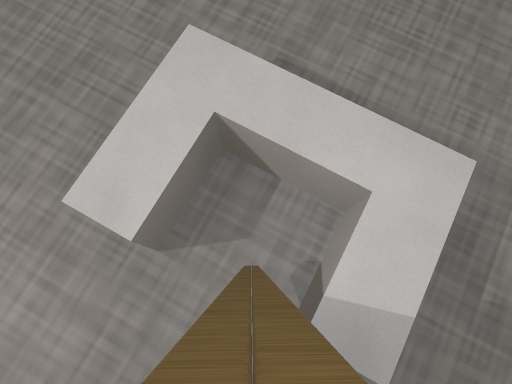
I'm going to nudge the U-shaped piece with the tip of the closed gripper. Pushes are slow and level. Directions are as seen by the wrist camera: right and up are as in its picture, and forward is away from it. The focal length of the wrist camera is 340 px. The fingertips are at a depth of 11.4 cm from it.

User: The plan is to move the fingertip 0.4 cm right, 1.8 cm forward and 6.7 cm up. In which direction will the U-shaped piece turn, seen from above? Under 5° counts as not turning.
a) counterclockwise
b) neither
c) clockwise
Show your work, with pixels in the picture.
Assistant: The push goes from (251, 273) to (263, 89).
In the picture, it goes mostly up.
The center of mass is at (279, 178).
The push's line passes left of the center of mass.
Pushing up, left of the center of mass, turns it clockwise.
Answer: c
